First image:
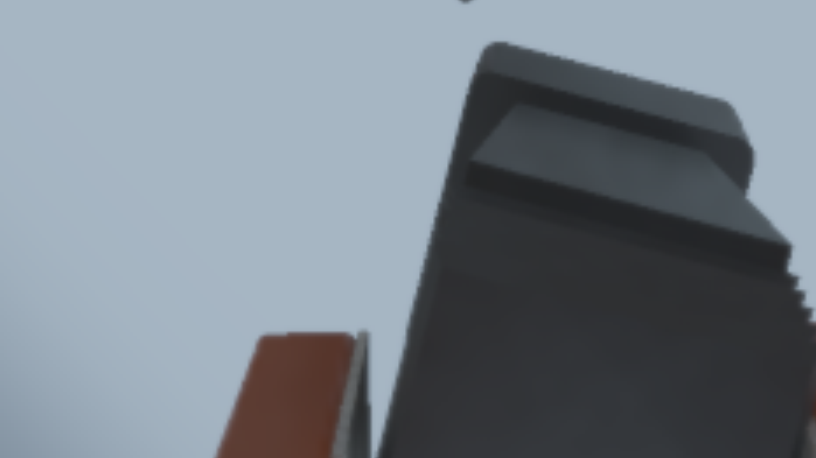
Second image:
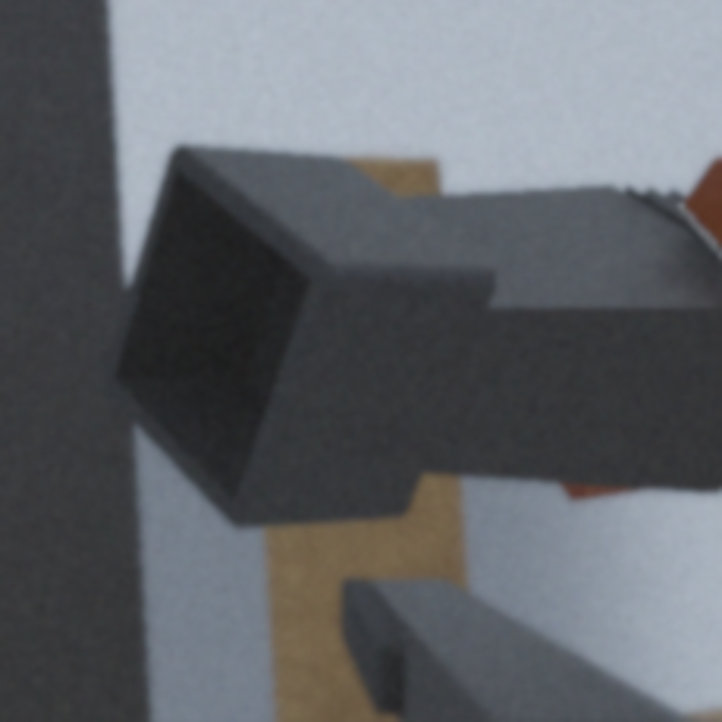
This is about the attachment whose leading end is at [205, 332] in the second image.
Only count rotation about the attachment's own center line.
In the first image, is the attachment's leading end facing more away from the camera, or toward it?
away
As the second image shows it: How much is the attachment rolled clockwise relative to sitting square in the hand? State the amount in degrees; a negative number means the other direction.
-15.6
